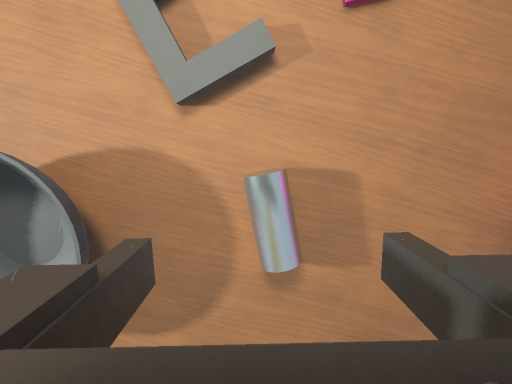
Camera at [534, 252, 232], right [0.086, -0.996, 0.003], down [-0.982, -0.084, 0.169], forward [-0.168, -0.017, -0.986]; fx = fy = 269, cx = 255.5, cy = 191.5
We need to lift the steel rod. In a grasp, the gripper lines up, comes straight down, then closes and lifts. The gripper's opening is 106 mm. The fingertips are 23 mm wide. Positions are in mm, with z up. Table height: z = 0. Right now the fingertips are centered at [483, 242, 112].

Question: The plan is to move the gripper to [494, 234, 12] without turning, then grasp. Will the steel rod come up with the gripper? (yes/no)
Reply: yes

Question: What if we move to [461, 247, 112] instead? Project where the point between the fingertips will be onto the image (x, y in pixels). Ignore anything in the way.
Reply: [252, 300]

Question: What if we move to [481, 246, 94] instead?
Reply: [258, 247]

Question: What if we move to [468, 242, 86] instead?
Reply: [262, 264]

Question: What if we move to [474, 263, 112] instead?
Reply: [221, 271]

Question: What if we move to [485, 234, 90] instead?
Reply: [280, 239]

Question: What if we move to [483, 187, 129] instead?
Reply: [400, 284]
